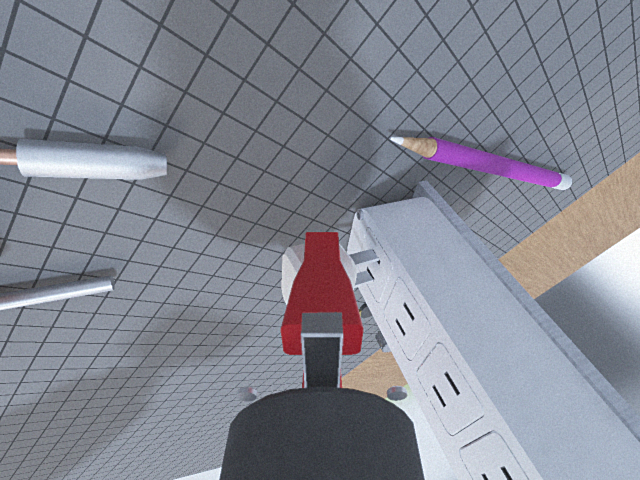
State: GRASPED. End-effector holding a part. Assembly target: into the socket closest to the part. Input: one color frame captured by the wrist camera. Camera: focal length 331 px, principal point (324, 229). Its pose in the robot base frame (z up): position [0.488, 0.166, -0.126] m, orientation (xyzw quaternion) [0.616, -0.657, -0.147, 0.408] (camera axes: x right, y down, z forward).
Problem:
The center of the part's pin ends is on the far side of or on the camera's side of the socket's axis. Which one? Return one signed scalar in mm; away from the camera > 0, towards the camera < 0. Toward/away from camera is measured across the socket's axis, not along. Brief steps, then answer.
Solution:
Leading end at (372, 265), socket at (373, 265)
Gap along the axis ≈ 2.4 mm
Pushed straight in, it lands at (377, 264)
Its miss has a component of 4.6 px towards the camera
Scale that way ≈ 0.95 px/mm
Offset = 4.6 / 0.95 = 4.8 mm
Answer: -4.8

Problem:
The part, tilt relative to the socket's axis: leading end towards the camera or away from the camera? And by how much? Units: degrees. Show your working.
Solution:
Leading end at (372, 265)
30 mm back along its center line: (310, 283)
If it were straight, that would be at (307, 282)
The difference has a component of 1.9 px towards the camera
At about 0.57 px/mm, that's 1.9 / 0.57 = 3.3 mm
Its tail end leans asin(3.3 / 30) = 6° that way, so its leading end points away from the camera
Answer: 6° away

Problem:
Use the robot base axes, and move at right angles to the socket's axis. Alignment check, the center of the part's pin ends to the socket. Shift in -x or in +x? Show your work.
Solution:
Move down in the image ≈ 0.1 mm, along [-0.54, 0.00, 0.84]
Move away from the camera ≈ 4.9 mm, along [-0.84, 0.00, -0.54]
x: 0.1 × -0.54 + 4.9 × -0.84 = -4.2 mm
Answer: -x

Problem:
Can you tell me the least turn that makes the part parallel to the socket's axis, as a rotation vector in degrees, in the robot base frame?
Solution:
[-5, 0, 5]

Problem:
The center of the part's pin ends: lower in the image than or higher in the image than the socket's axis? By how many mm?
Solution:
0.1 mm higher

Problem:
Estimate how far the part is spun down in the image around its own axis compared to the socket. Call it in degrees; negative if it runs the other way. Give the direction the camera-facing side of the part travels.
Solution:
-9

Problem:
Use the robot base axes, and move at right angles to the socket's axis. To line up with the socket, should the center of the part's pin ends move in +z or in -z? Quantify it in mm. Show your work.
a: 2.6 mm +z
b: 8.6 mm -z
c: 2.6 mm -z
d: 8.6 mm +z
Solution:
Move down in the image ≈ 0.1 mm, along [-0.54, 0.00, 0.84]
Move away from the camera ≈ 4.9 mm, along [-0.84, 0.00, -0.54]
z: 0.1 × 0.84 + 4.9 × -0.54 = -2.6 mm
Answer: c

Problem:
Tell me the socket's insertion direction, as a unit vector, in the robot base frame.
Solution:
[0.00, -1.00, 0.00]

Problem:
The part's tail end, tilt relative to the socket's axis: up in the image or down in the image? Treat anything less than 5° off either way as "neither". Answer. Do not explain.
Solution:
neither
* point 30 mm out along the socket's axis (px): (310, 282)
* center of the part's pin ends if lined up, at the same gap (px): (368, 266)
